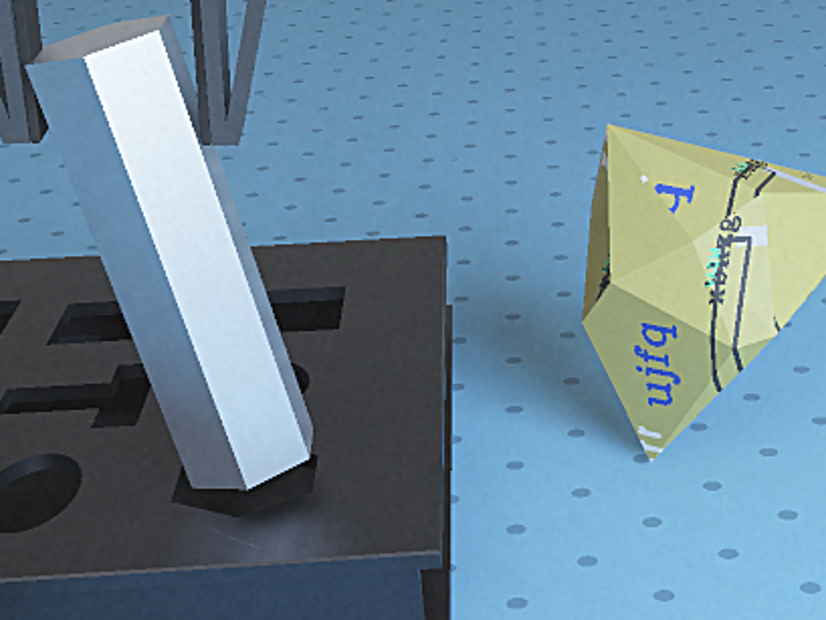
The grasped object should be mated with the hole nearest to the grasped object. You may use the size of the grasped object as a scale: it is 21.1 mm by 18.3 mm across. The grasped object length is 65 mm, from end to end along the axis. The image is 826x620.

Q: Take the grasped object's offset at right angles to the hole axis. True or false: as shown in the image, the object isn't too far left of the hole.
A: True
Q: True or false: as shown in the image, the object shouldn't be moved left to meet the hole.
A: False
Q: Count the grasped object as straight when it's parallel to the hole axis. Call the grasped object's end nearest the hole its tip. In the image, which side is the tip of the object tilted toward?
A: Right
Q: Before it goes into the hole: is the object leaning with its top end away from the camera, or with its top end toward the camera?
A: away
